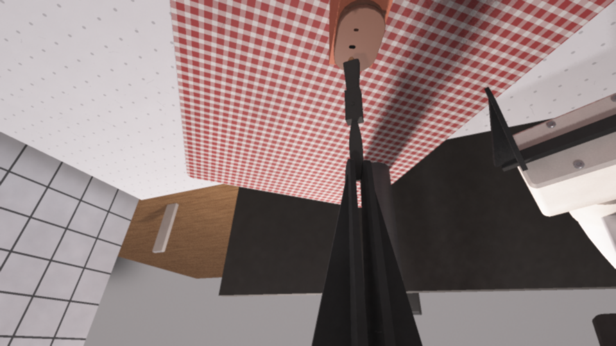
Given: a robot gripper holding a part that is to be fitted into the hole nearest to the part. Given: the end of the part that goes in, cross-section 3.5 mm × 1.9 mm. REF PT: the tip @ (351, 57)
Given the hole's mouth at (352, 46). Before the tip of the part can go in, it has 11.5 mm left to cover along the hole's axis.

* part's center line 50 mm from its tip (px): (355, 128)
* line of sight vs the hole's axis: 36°
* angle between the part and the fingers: 3°
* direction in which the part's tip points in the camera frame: [0.04, -0.88, 0.48]
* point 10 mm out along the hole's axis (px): (352, 58)
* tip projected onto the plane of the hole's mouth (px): (350, 44)
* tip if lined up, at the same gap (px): (353, 59)
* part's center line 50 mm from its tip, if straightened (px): (354, 125)
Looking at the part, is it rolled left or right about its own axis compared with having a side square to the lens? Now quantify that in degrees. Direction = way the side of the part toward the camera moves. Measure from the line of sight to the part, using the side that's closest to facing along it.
Hard to tell from this view: probably between 19° left and 26° right. A closer look or another angle would help.
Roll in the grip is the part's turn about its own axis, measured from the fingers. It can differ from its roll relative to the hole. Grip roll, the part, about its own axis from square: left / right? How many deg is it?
Unclear from this view: somewhere between 54° left and 9° left. A closer look or another angle would help.
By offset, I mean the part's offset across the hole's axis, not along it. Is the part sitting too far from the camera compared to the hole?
No
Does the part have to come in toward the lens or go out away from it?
out
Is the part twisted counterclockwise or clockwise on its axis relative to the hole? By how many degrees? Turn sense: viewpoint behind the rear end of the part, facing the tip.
Can't tell exactly from this view: probably between 14° counterclockwise and 58° counterclockwise. A closer look or another angle would help.
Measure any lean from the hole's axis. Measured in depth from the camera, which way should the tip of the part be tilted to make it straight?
Away from the camera
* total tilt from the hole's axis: 2°
